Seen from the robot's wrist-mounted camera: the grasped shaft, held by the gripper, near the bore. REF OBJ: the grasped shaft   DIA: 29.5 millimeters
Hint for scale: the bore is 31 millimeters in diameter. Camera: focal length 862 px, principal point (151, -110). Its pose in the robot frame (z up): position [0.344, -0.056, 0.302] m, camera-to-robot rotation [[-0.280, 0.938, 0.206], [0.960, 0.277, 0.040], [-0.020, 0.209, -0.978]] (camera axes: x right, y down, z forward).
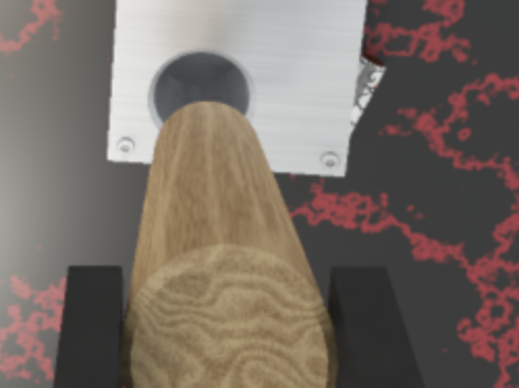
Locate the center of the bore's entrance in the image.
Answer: (201, 100)
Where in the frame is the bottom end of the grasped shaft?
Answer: (207, 155)
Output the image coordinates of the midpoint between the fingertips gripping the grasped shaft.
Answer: (224, 316)
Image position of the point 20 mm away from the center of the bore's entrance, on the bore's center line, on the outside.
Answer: (204, 130)
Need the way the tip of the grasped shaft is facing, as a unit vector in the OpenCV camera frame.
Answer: [0.04, 0.08, 1.00]
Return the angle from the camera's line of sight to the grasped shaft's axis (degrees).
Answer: 13
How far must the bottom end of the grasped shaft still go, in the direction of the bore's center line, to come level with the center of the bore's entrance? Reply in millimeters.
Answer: 39.7 mm
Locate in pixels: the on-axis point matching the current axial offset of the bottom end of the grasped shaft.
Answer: (207, 164)
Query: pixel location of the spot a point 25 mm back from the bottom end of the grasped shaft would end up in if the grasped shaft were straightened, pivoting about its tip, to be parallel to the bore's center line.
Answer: (211, 206)
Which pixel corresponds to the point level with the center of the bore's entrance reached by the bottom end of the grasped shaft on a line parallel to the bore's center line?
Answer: (202, 91)
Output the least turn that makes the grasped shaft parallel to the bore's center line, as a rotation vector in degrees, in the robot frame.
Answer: [-6, 16, 0]
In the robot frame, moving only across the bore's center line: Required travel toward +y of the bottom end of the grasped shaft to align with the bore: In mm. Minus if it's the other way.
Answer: 0.8
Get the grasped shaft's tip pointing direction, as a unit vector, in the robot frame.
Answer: [0.27, 0.10, -0.96]
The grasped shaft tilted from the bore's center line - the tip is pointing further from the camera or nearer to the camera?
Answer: further
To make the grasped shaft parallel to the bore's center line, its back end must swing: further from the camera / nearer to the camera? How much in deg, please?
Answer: 17° further
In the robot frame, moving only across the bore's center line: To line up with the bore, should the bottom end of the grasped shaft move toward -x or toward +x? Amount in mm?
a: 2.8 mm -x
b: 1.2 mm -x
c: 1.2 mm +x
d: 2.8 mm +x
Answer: d
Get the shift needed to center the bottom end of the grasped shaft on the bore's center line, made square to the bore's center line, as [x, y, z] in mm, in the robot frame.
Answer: [2.8, 0.8, 0.0]
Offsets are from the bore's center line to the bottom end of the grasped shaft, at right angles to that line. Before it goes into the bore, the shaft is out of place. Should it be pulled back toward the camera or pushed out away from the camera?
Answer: Pushed out
